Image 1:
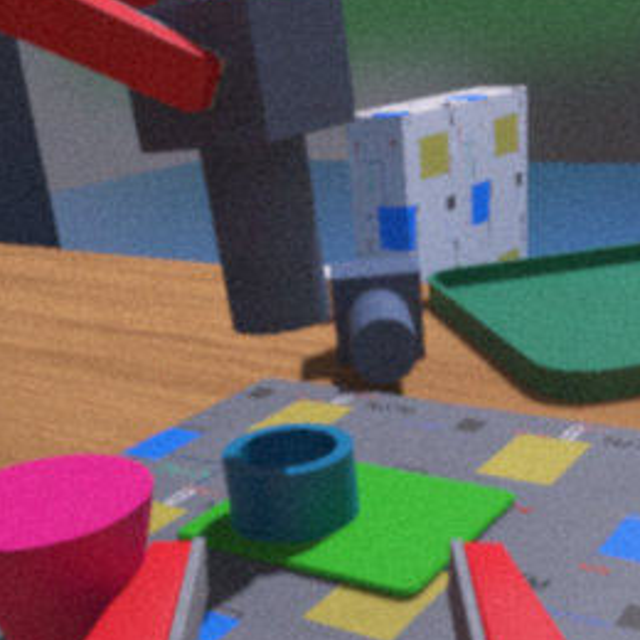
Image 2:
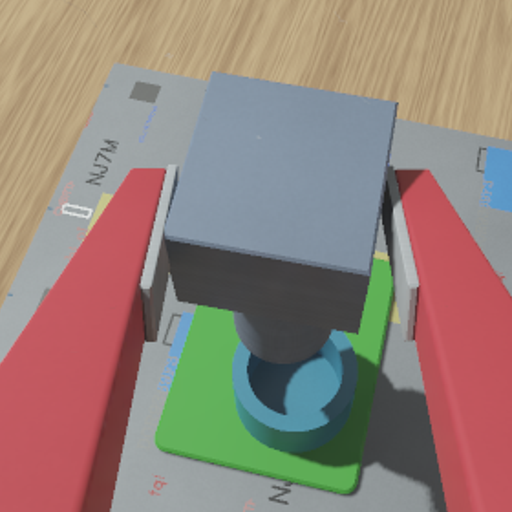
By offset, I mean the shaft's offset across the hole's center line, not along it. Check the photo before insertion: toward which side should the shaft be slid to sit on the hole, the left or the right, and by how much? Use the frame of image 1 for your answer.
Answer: The left, 2.3 mm
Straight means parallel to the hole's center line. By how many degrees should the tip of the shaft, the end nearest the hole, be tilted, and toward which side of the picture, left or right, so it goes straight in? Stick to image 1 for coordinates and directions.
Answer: 3° to the left
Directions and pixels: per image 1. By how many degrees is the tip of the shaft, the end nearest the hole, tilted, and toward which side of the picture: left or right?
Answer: 3° to the right
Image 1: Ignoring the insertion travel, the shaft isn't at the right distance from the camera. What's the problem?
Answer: It's too far from the camera.
